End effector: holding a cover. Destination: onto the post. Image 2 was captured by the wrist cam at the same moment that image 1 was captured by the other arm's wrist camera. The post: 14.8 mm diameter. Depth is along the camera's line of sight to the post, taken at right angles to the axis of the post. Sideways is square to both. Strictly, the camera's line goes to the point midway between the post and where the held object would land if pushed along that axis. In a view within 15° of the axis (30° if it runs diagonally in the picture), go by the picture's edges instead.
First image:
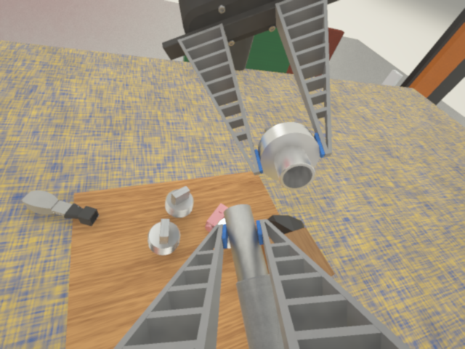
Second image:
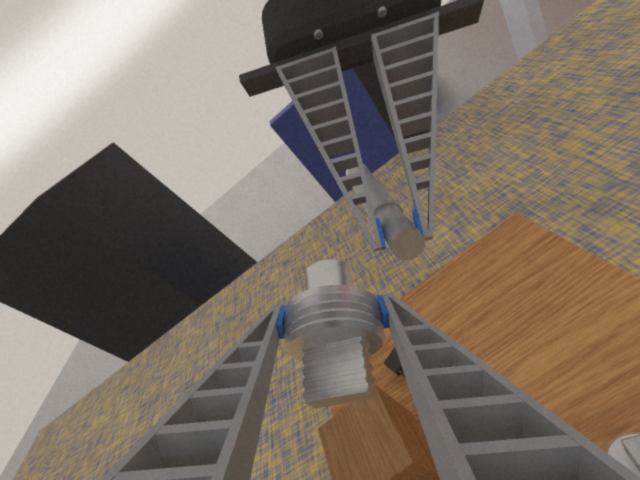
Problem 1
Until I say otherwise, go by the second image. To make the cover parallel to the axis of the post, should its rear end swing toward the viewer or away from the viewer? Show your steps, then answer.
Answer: Leading end at (328, 273)
30 mm back along its center line: (334, 343)
If it were straight, that would be at (336, 320)
The difference has a component of 26.2 px away from the viewer
At about 2.36 px/mm, that's 26.2 / 2.36 = 11.1 mm
Its rear end leans asin(11.1 / 30) = 22° that way, so its leading end points toward the viewer
So: toward

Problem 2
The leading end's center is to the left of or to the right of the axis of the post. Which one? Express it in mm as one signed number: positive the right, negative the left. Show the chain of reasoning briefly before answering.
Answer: Leading end at (328, 273), post at (408, 245)
Gap along the axis ≈ 8.9 mm
Pushed straight on, it lands at (326, 262)
Its miss has a component of 81.9 px to the left
Scale that way ≈ 2.32 px/mm
Offset = 81.9 / 2.32 = 35.3 mm
So: -35.3

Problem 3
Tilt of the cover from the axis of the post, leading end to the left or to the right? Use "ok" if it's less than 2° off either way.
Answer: right
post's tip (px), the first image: (237, 209)
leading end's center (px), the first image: (297, 177)
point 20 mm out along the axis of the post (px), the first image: (229, 177)
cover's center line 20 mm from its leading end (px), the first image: (288, 156)
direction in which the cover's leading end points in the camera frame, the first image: [0.04, 0.63, -0.77]
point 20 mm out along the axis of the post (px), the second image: (425, 268)
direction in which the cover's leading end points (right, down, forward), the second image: [-0.06, -0.75, 0.65]
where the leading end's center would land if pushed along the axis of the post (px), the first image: (303, 192)

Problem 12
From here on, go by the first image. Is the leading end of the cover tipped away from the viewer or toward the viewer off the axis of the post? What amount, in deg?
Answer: 24° toward

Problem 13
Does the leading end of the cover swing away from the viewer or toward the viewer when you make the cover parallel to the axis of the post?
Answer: away
